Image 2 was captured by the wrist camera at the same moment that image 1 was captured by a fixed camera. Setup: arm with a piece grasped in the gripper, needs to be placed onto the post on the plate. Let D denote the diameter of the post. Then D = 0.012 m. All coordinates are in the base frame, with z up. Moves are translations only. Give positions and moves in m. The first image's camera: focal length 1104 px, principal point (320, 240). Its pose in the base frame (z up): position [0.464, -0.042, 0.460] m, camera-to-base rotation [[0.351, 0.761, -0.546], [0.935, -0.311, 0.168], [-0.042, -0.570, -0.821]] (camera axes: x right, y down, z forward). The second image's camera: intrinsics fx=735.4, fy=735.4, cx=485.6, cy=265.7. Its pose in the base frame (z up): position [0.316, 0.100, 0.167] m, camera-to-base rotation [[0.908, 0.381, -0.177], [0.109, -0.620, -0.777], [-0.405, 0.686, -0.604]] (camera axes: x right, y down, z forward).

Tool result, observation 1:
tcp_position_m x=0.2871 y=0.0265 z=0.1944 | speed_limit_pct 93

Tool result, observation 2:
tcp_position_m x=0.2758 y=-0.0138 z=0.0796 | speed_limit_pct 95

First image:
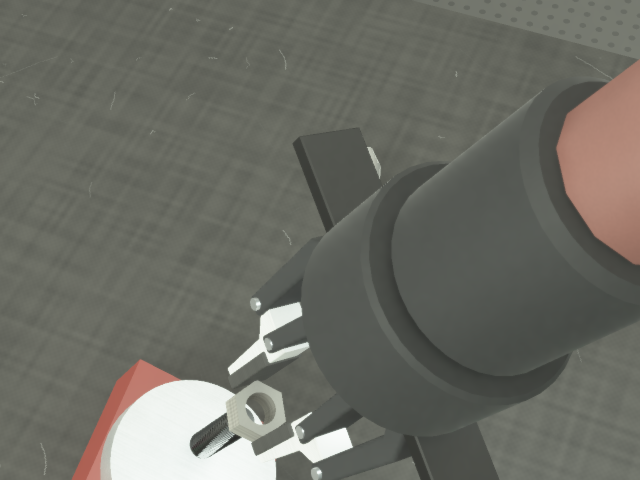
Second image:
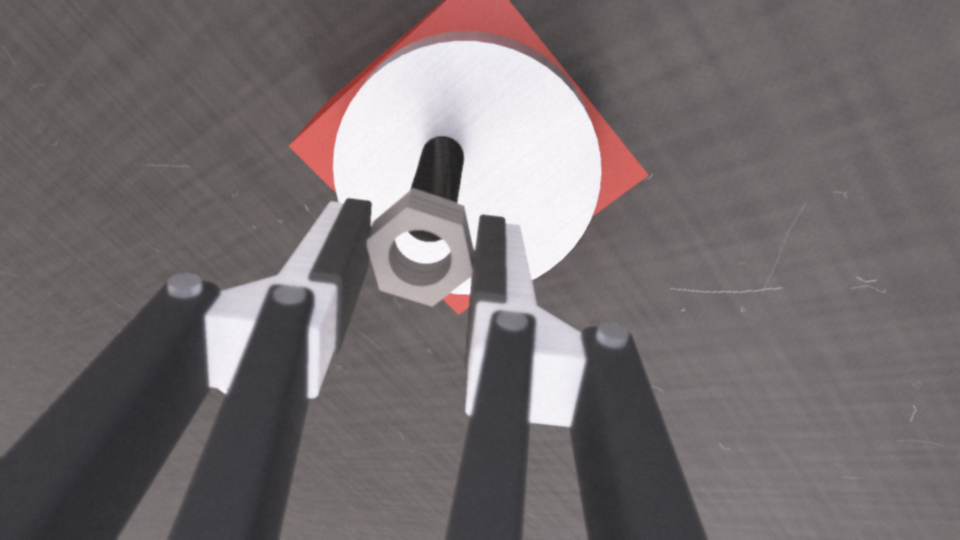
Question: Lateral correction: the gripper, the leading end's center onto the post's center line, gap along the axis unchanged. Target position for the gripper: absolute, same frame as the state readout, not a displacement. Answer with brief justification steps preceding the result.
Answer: Now at x=0.2758 y=-0.0138 z=0.0796
Move by x=-0.0001 y=0.0001 z=0.0000
x: 0.2758 - 0.0001 = 0.2757
y: -0.0138 + 0.0001 = -0.0137
z: 0.0796 + 0.0000 = 0.0796
Answer: x=0.2757 y=-0.0137 z=0.0796
